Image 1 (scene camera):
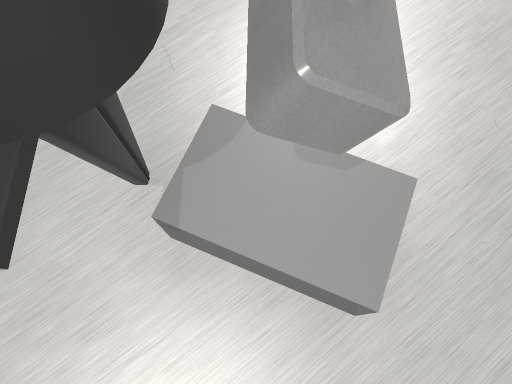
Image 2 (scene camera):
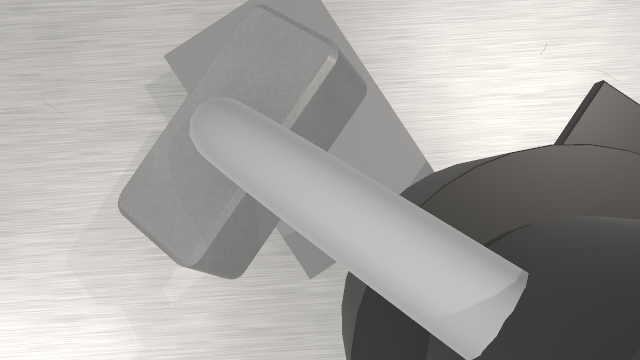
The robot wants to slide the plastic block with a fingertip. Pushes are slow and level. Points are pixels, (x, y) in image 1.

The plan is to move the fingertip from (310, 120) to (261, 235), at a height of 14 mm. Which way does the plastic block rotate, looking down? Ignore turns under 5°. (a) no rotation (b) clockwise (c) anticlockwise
c
